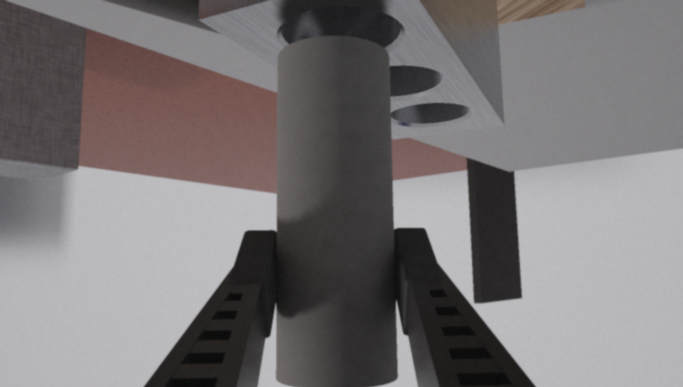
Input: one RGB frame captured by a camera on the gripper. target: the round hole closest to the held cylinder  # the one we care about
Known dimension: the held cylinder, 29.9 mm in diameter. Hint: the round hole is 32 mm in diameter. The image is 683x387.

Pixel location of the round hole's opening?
(340, 37)
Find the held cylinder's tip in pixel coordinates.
(333, 60)
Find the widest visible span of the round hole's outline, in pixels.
119
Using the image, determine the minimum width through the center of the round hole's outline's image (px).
52
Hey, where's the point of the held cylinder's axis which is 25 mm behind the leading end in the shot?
(334, 151)
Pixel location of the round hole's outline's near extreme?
(341, 8)
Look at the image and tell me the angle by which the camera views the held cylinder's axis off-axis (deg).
68
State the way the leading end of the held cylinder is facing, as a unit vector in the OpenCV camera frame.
[-0.01, -0.99, 0.14]
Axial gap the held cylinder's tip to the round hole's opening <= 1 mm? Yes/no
No
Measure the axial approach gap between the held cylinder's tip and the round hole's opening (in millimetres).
6.2
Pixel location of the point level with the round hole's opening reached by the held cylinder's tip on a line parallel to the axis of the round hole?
(333, 38)
